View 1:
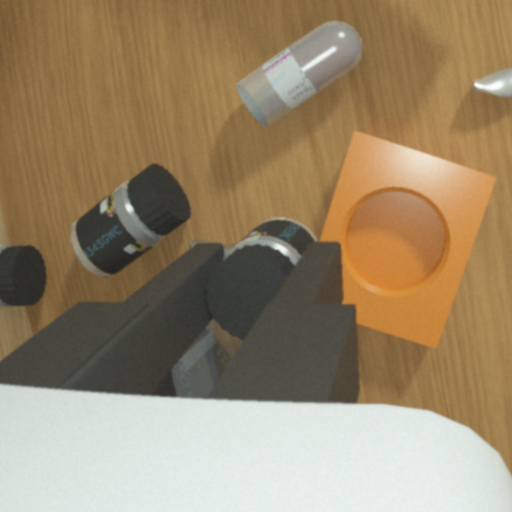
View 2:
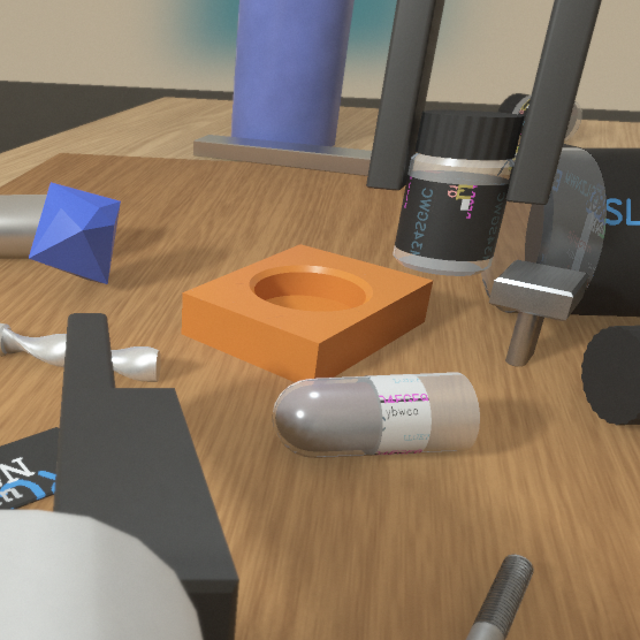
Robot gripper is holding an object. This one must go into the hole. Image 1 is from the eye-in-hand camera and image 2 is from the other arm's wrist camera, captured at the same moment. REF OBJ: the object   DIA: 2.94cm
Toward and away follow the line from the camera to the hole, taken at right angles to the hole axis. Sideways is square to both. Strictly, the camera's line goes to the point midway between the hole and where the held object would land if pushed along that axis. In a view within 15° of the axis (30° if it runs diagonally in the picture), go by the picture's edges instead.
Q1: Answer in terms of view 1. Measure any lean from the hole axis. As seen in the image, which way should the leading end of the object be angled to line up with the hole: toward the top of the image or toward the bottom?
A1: bottom
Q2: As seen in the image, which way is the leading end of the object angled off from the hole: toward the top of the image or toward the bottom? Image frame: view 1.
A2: top
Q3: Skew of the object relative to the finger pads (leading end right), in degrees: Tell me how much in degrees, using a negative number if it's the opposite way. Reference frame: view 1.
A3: 0
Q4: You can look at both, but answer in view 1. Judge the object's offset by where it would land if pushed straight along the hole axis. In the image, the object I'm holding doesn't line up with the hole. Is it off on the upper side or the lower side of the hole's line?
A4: lower
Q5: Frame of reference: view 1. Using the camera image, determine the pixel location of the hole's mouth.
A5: [394, 242]
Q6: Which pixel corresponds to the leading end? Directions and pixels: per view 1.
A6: [283, 255]
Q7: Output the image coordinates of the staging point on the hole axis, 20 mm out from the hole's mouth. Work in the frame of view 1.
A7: [391, 251]
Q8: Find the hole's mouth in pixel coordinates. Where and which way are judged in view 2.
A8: [309, 286]
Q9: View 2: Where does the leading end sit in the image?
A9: [439, 265]
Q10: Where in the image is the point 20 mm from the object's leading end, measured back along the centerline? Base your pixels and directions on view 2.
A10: [452, 204]
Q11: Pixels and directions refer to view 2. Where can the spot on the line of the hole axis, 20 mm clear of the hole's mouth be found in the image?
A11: [316, 233]
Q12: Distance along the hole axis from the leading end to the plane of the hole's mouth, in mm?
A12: 14.2 mm
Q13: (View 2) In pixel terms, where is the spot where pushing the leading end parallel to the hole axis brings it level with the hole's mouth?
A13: [431, 304]
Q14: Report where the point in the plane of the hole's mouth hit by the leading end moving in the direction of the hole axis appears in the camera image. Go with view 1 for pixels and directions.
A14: [292, 248]
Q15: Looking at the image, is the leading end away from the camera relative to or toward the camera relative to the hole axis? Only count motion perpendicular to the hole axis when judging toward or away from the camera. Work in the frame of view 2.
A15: Toward
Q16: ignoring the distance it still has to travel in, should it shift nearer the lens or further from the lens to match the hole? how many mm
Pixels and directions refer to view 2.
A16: further from the lens, 4.0 mm
